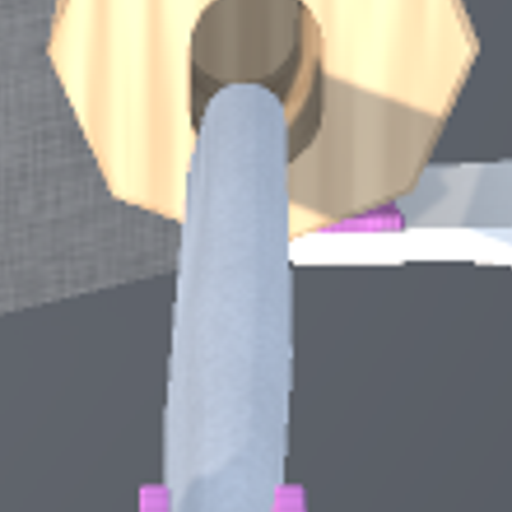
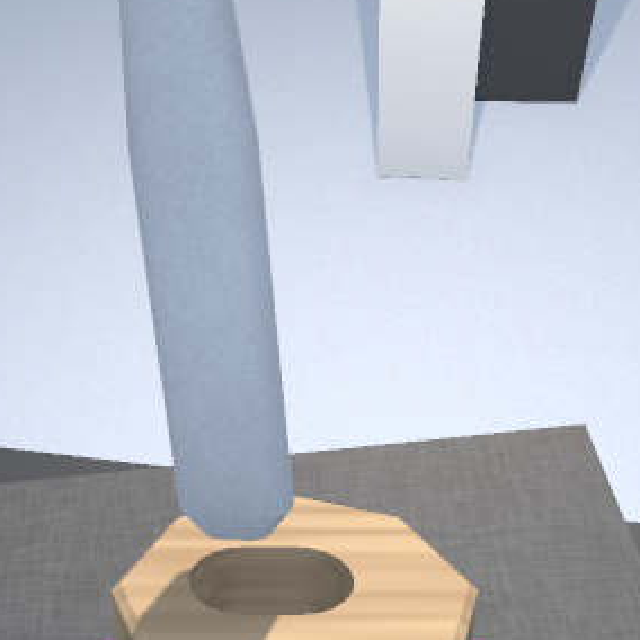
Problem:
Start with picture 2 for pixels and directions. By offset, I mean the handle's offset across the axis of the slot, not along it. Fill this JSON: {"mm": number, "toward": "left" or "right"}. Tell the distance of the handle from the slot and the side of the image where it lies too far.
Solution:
{"mm": 4.4, "toward": "left"}
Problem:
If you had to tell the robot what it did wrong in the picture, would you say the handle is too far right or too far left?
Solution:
I'd say it's too far left.
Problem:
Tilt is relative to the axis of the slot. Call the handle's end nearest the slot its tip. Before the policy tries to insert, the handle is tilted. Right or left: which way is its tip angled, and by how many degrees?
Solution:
Right, 6.2 degrees
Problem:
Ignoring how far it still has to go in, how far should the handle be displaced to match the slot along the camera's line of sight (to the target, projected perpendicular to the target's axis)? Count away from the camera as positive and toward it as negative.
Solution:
-2.6 mm
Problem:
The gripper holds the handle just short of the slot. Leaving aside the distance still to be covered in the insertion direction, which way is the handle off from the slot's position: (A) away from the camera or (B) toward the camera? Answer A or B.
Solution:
A
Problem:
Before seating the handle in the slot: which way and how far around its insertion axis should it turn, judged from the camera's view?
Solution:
counterclockwise 16.2°
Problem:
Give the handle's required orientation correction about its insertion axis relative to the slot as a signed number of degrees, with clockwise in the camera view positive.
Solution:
-16.2°
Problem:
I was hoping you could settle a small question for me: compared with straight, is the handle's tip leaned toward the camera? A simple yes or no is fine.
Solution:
Yes
